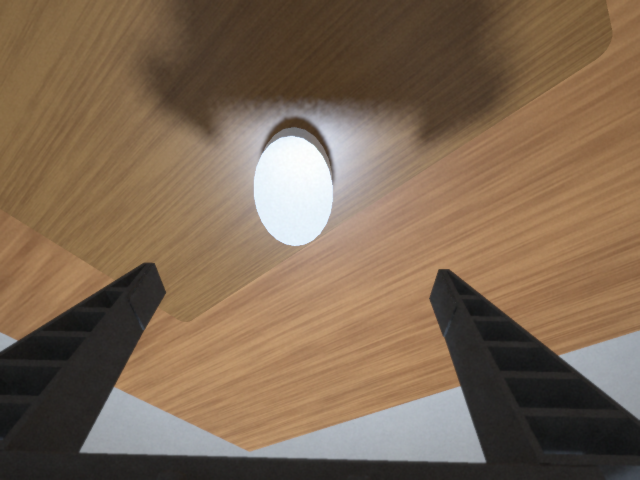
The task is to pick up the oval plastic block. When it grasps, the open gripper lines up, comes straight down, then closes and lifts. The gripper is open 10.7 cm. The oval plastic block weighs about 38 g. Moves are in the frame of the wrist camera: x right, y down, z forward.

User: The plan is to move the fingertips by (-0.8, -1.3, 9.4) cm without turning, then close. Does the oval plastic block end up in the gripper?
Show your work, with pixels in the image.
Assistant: Open fingertips: (218, 242) and (371, 245)
Their height above the table: 0.7 cm
Way in: clear.
The fingers overlap it by 0.9 cm from their tips.
They meet a corner or a slope.
That's too steep for friction to hold.
Answer: No
